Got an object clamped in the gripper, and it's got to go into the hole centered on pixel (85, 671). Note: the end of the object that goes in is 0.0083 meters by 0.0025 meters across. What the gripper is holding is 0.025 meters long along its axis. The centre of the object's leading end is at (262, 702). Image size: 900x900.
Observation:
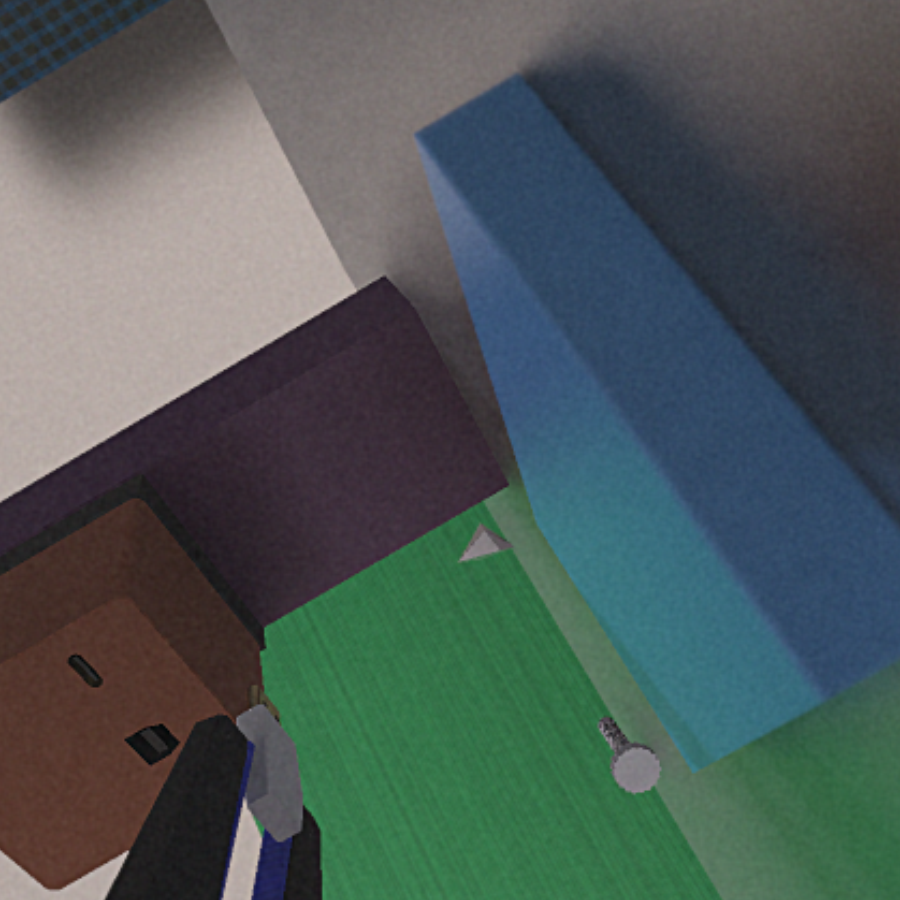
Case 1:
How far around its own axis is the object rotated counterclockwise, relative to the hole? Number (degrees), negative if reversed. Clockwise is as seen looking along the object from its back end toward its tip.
-1
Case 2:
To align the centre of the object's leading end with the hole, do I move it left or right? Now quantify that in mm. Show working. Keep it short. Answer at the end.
Tip at (262, 702), hole at (85, 671)
Gap along the axis ≈ 23.7 mm
Pushed straight in, it lands at (254, 621)
Its miss has a component of 166.7 px right
Scale that way ≈ 5.53 px/mm
Offset = 166.7 / 5.53 = 30.1 mm
Answer: Left, 30.1 mm
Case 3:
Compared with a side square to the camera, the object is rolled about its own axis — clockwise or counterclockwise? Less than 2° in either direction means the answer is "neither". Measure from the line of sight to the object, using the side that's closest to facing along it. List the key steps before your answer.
Across its tip, its midline runs from (256, 705) to (269, 698)
Square to the camera, that would run from (255, 703) to (270, 700)
So it's rolled about 27° counterclockwise
Answer: Counterclockwise
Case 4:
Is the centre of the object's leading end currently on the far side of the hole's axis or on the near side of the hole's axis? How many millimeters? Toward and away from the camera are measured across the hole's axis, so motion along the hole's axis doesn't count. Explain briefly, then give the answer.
Tip at (262, 702), hole at (85, 671)
Gap along the axis ≈ 23.7 mm
Pushed straight in, it lands at (254, 621)
Its miss has a component of 48.3 px to the near side
Scale that way ≈ 4.46 px/mm
Offset = 48.3 / 4.46 = 10.8 mm
Answer: Near side, 10.8 mm
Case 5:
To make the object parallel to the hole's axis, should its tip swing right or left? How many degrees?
0°
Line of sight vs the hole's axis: 37°
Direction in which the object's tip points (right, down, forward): [-0.21, -0.41, 0.89]
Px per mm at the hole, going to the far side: 4.4
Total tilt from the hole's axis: 0°
